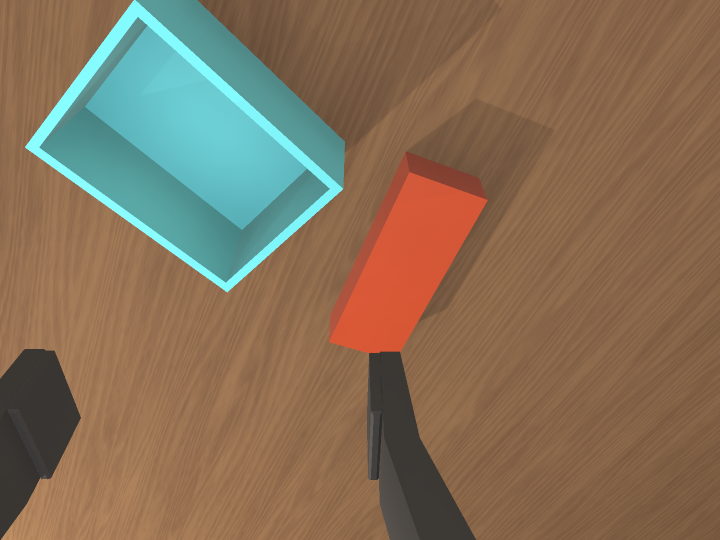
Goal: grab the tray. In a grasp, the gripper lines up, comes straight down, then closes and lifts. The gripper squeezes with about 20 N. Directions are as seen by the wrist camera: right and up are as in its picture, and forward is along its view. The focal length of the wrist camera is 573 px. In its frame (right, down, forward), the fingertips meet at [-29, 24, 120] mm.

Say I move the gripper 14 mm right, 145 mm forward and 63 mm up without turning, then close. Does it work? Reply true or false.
true

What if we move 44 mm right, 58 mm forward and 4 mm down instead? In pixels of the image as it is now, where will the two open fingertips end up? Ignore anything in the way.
[307, 360] and [507, 361]

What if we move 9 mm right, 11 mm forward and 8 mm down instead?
[133, 411] and [407, 412]
